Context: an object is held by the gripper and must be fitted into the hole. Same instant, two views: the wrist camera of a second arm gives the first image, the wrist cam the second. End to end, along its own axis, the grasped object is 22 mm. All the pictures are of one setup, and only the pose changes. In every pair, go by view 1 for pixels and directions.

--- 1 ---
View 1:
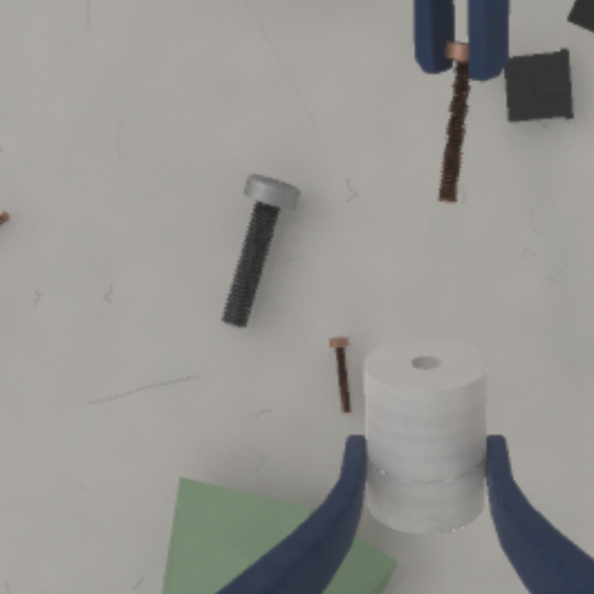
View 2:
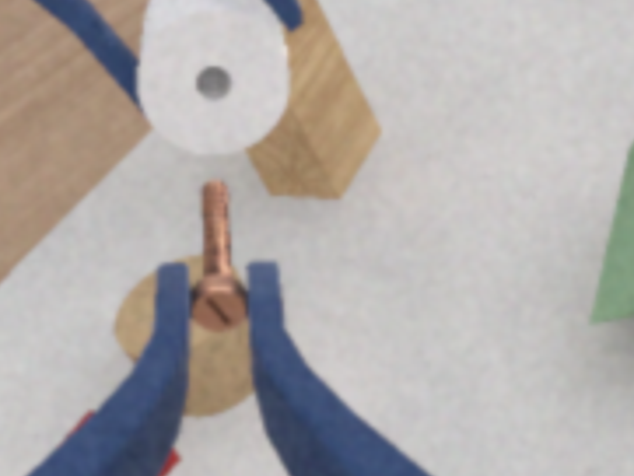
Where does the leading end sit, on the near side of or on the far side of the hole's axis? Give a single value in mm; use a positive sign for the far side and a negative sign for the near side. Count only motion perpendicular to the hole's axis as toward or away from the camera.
4
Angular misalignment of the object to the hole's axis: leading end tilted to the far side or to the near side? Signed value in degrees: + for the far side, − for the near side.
-10
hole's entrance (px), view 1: (426, 362)
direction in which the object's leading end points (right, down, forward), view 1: [-0.12, 0.96, 0.25]

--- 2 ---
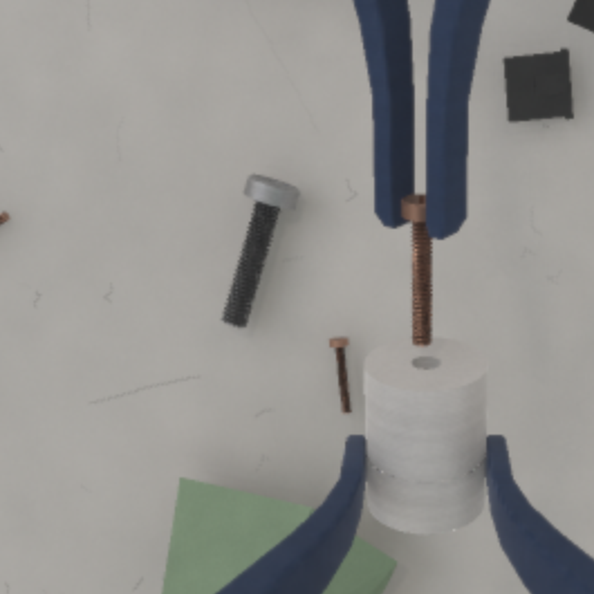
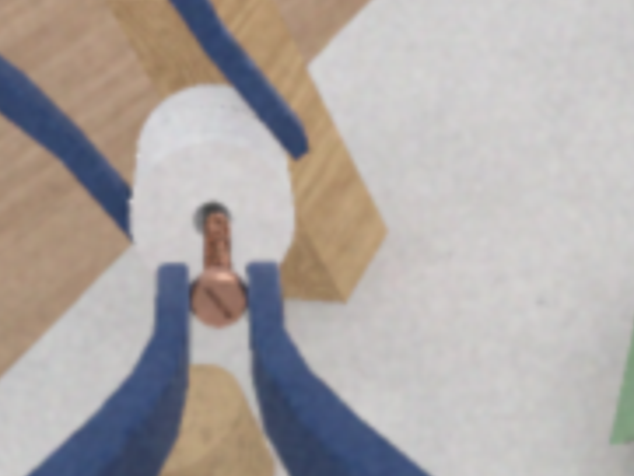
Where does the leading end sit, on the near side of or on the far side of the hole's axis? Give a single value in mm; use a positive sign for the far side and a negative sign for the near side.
0
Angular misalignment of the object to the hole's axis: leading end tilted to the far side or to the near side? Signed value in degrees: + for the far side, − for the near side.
0
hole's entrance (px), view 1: (426, 362)
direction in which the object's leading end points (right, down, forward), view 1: [0.00, 0.91, 0.42]

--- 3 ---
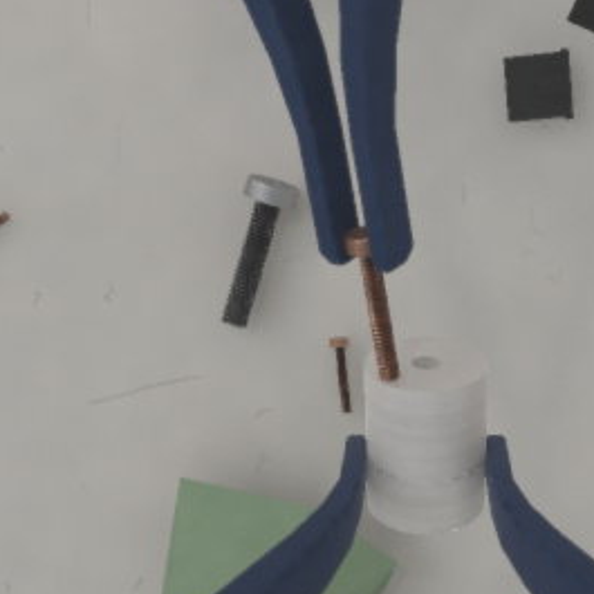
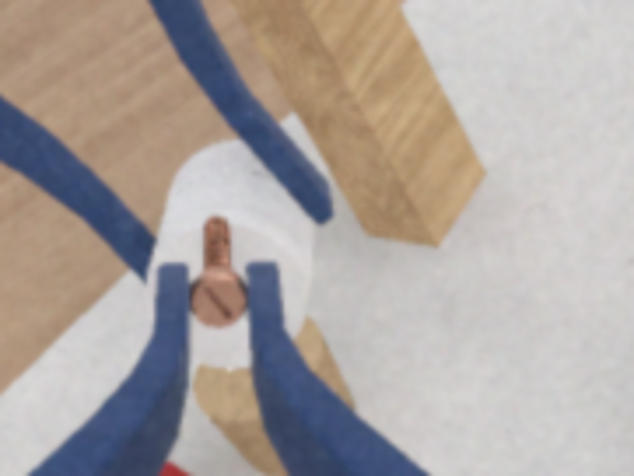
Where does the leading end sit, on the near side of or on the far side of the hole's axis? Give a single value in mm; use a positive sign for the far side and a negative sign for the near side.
-8
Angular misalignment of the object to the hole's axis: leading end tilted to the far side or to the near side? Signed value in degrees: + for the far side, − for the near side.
1
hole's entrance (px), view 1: (426, 362)
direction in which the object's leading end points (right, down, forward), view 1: [0.14, 0.89, 0.43]
